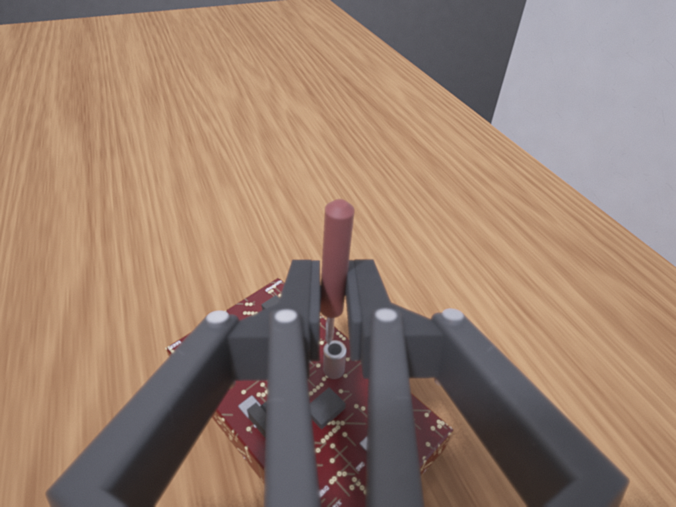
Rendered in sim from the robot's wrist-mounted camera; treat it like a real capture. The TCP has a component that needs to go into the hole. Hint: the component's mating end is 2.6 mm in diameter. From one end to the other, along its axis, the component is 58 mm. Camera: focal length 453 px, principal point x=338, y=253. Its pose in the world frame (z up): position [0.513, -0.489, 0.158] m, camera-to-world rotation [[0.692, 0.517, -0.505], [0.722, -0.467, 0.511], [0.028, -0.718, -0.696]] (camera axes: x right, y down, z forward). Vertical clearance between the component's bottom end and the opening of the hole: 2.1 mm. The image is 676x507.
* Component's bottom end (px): x=328, y=344
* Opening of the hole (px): x=334, y=349
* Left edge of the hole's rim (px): x=327, y=348
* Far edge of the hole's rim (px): x=335, y=343
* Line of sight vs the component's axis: 35.8°
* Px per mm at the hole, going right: 3.0
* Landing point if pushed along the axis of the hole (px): x=328, y=348
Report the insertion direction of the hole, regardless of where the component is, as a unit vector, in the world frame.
[0.00, 0.00, -1.00]
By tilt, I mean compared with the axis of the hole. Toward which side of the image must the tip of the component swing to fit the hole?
Right
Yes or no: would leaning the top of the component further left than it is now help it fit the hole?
yes
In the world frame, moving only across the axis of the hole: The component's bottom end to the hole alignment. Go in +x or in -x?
+x
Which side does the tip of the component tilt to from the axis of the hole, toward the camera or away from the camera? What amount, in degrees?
1.3° toward
